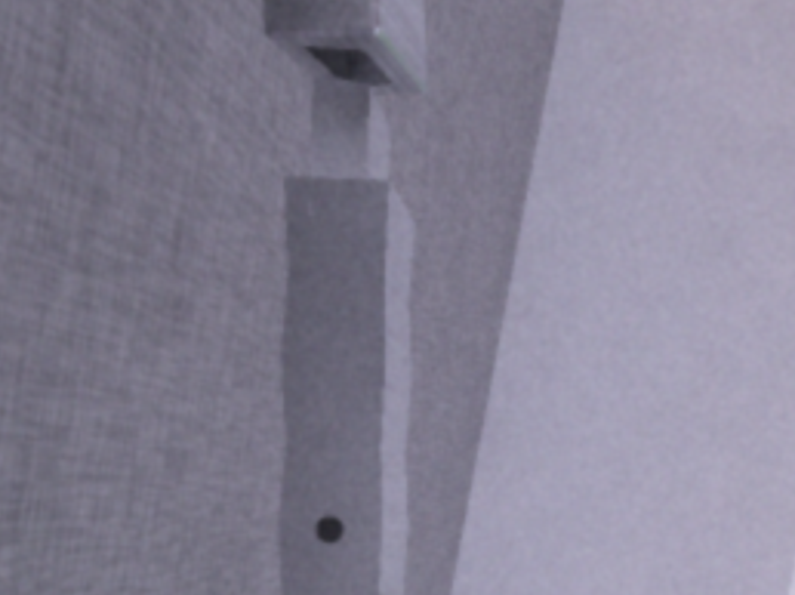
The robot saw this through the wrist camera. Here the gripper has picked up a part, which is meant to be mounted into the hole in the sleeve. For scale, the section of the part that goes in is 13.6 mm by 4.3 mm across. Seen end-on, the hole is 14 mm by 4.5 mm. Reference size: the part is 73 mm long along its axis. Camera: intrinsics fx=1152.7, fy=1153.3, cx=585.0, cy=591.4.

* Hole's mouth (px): (353, 68)
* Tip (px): (355, 103)
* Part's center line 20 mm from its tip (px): (351, 336)
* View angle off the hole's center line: 75°
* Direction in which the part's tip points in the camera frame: [0.03, -1.00, -0.06]
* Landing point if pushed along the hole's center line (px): (353, 68)
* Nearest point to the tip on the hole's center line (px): (355, 103)

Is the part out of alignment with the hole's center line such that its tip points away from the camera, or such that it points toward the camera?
Away

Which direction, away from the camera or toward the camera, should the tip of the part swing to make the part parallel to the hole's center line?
Toward

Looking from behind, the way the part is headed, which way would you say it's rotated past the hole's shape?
Clockwise.

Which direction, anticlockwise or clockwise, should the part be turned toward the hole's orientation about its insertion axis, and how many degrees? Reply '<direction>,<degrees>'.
anticlockwise,4
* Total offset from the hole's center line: 0 mm
